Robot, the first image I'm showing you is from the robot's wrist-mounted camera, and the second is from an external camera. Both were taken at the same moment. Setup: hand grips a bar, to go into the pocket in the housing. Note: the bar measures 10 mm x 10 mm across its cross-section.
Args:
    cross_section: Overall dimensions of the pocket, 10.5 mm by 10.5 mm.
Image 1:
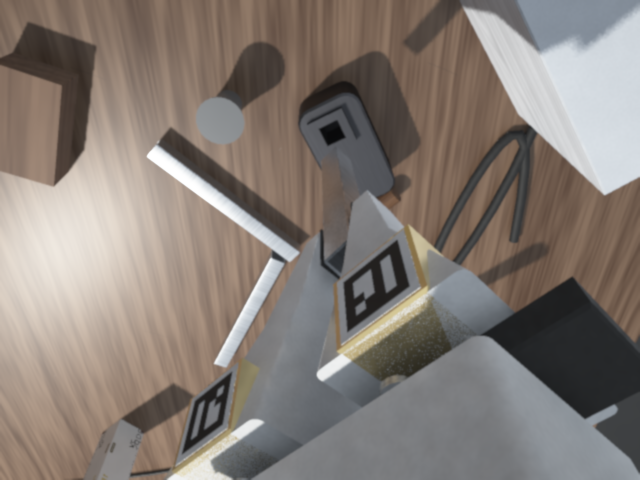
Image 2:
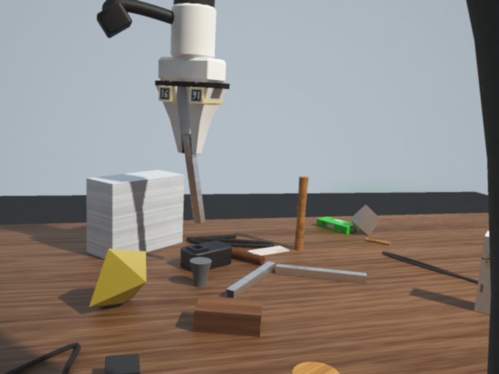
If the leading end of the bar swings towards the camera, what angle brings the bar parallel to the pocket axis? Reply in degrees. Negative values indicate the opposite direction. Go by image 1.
10

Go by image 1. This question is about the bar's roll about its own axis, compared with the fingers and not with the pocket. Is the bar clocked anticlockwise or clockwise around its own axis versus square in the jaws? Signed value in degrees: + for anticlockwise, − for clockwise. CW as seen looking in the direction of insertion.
0

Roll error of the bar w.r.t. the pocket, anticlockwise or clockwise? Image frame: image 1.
Anticlockwise

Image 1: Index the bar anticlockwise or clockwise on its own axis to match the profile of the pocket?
Clockwise

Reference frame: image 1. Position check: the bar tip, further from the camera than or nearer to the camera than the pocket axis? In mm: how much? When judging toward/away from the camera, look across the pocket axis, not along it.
2 mm further

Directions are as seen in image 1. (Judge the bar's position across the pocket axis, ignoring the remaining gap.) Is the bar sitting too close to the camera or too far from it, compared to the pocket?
Too far
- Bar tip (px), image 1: (335, 161)
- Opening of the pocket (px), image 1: (332, 133)
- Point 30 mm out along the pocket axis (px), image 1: (334, 156)
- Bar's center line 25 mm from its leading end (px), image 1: (338, 176)
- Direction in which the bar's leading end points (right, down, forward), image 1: [0.00, -0.40, 0.92]
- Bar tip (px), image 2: (199, 222)
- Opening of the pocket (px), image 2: (197, 247)
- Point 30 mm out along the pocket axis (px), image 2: (198, 223)
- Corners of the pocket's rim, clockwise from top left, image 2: (191, 246), (198, 245), (203, 247), (196, 249)
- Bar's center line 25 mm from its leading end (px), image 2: (197, 201)
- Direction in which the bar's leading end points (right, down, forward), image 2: [0.11, 0.97, 0.23]
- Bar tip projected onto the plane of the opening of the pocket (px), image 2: (198, 247)
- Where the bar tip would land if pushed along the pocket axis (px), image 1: (333, 136)

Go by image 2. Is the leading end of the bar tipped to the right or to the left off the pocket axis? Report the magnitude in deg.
9 degrees right

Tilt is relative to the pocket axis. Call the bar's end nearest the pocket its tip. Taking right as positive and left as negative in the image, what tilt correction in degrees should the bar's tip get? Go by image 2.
-9°
